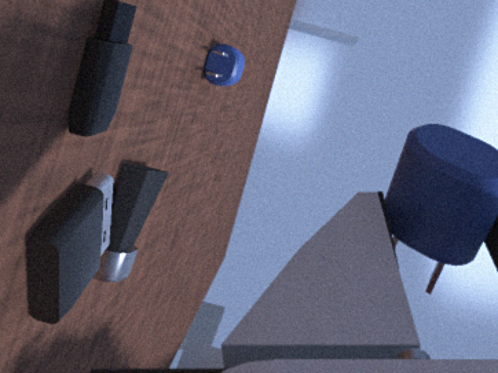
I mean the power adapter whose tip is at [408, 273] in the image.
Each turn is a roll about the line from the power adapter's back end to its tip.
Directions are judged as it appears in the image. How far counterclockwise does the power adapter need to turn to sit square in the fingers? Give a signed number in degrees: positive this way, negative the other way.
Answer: 29
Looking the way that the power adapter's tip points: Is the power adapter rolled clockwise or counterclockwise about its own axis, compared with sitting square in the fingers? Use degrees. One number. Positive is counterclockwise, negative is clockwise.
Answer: -29
